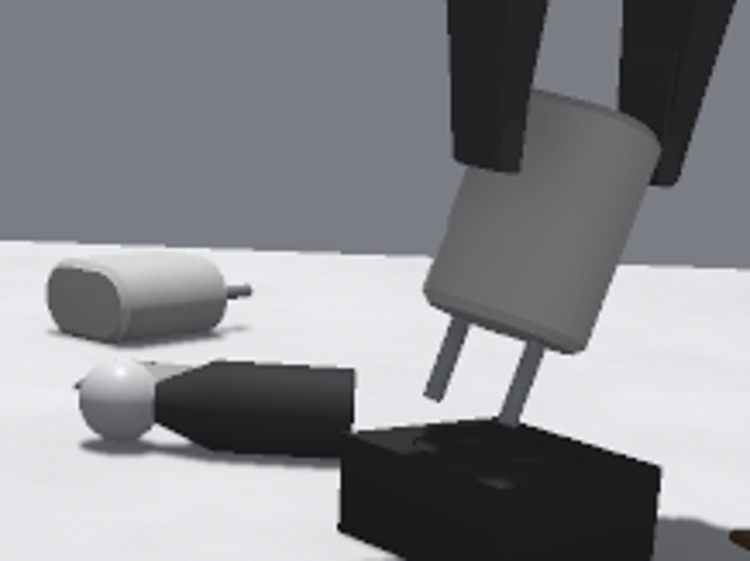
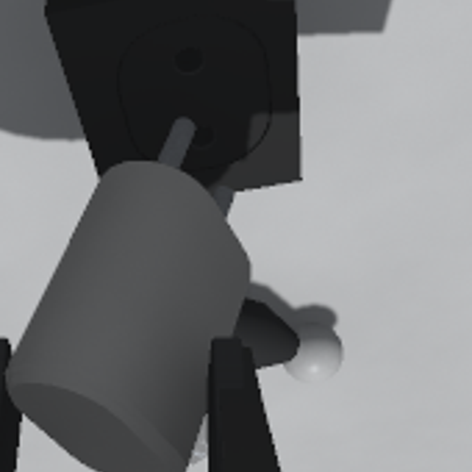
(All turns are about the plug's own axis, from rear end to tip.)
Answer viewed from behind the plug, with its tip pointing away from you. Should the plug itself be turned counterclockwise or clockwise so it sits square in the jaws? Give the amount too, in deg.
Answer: 30.7 deg clockwise
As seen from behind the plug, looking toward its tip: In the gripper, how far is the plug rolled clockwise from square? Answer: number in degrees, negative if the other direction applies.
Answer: -30.7
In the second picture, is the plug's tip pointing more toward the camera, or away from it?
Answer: Away
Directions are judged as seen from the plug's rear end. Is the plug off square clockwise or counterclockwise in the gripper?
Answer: Counterclockwise
